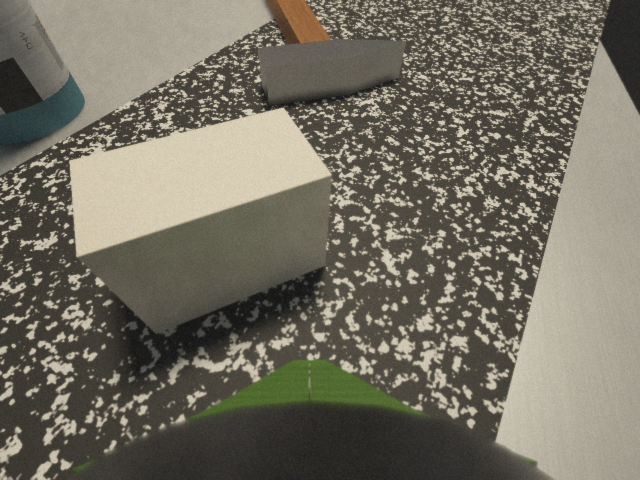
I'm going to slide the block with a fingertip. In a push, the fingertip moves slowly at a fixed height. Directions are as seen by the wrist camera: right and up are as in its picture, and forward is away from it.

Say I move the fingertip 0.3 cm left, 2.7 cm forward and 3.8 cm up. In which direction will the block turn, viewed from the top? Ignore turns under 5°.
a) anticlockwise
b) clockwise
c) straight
a

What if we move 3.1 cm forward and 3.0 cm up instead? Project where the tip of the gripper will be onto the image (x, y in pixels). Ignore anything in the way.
(312, 257)
